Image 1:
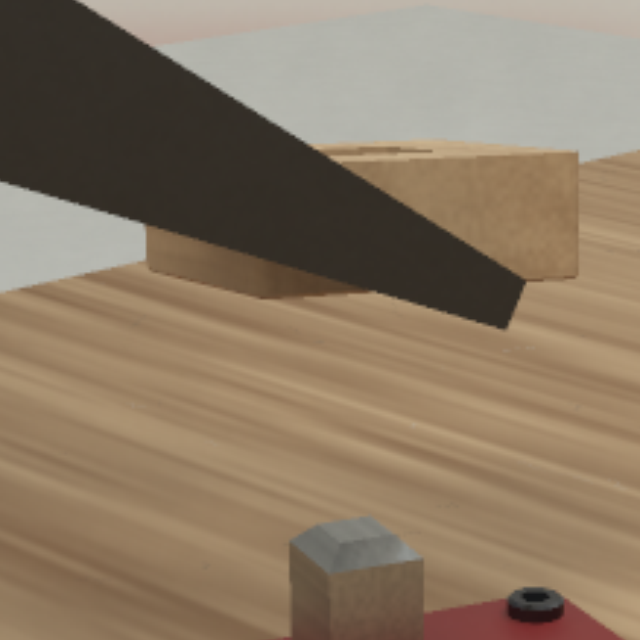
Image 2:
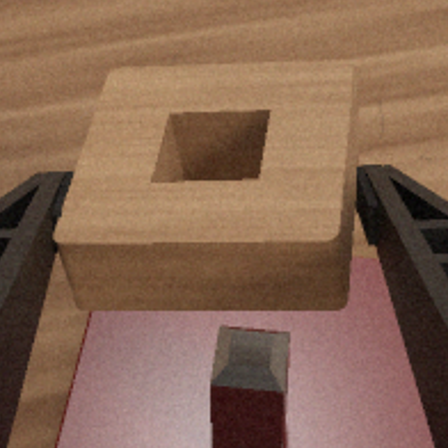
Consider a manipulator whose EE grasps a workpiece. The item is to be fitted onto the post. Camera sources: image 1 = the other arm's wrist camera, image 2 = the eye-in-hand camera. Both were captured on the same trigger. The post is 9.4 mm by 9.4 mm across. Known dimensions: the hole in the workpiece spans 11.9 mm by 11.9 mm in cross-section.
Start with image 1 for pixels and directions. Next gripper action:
Tilt the workpiece's tail end 9° to the near side, pivoting on its leading end. Move the workpiece 3.6 mm to the near side. Then push it straight on.
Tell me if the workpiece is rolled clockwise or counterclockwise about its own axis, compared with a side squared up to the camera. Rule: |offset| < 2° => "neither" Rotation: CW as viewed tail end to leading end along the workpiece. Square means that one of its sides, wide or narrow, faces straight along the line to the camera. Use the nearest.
counterclockwise
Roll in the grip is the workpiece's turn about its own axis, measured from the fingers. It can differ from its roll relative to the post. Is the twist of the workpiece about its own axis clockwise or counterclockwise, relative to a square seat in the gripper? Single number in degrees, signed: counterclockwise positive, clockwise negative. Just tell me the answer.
-9
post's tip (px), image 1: (355, 529)
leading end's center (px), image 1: (356, 274)
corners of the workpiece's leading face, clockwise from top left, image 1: (142, 270), (437, 252), (585, 278), (261, 300)
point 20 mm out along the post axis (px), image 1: (353, 316)
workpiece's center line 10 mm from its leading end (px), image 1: (354, 160)
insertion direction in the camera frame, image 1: [0.00, 0.91, 0.42]
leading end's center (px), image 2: (226, 214)
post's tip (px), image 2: (250, 348)
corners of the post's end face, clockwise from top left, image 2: (232, 329), (273, 333), (269, 368), (227, 363)
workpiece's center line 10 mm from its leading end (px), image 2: (213, 150)
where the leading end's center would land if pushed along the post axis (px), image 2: (227, 335)
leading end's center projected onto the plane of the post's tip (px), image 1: (358, 515)
